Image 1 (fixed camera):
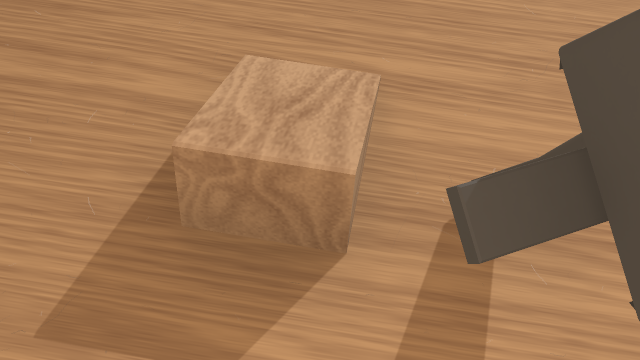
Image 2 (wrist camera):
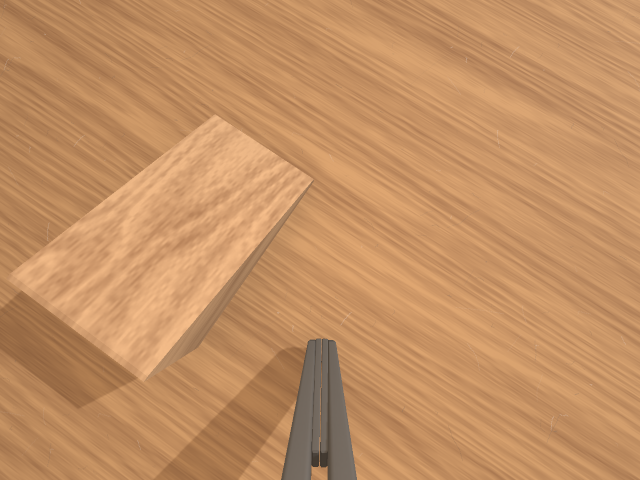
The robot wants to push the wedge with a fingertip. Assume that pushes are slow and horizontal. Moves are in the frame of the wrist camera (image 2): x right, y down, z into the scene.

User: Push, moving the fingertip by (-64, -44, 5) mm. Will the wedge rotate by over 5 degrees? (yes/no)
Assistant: no
